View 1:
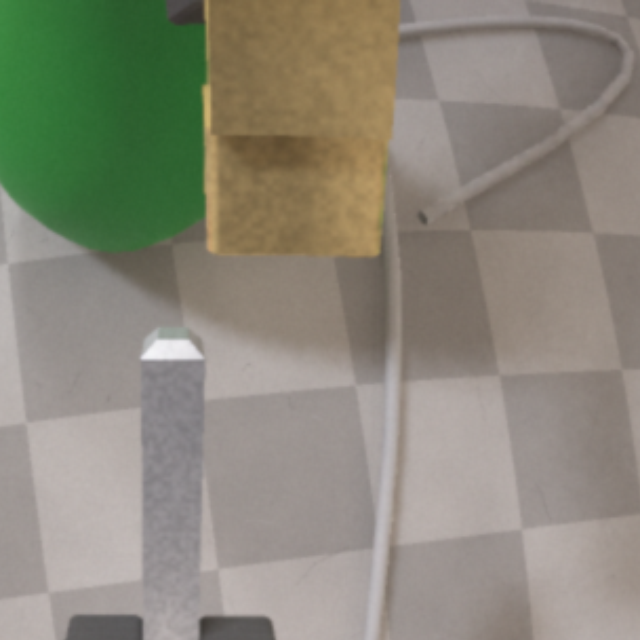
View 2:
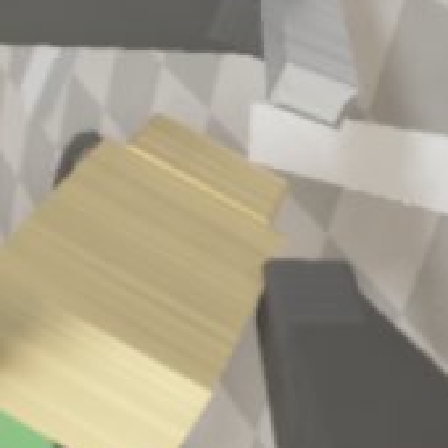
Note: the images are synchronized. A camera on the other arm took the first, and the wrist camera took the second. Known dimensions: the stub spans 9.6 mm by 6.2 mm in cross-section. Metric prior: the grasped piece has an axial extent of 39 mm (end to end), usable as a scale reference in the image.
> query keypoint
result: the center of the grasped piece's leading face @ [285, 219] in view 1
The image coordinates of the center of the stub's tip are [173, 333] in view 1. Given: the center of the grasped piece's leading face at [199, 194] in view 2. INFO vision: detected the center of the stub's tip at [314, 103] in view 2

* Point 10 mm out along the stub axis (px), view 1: [173, 235]
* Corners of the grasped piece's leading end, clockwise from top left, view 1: [205, 189], [349, 191], [381, 259], [207, 257]
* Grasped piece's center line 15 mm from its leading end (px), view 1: [289, 51]
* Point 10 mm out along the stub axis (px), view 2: [320, 145]
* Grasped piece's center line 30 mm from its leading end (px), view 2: [106, 329]
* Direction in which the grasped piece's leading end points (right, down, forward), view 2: [0.36, -0.43, 0.83]
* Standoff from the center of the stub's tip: 12.6 mm
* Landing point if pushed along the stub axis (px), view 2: [202, 137]
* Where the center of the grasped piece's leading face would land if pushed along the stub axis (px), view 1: [280, 359]
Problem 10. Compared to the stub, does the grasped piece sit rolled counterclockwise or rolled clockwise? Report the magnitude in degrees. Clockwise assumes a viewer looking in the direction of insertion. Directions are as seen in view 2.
Clockwise, 1.5°
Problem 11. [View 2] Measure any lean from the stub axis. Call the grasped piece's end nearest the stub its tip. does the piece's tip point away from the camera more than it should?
yes
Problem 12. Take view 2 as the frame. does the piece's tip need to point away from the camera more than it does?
no
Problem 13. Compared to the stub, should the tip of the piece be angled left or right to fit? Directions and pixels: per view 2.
Left.
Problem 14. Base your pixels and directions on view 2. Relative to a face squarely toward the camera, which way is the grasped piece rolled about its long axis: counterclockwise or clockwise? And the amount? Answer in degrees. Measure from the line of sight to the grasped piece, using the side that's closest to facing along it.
Counterclockwise, 6.6°
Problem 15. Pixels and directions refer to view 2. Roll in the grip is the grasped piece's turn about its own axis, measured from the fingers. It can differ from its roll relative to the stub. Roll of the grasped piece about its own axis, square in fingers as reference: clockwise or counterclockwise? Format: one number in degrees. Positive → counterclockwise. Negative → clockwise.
-20.9
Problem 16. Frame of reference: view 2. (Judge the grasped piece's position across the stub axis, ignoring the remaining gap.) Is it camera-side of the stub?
No.
